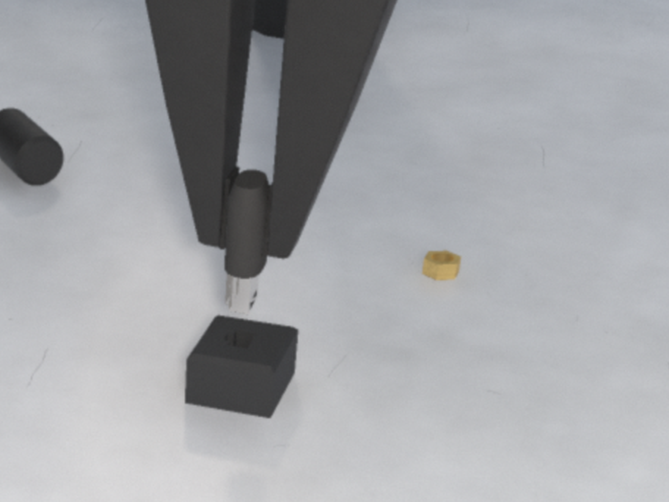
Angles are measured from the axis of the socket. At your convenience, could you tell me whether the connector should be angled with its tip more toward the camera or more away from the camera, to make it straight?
Toward
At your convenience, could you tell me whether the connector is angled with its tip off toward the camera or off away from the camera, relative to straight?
Away
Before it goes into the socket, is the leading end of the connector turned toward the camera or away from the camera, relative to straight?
away
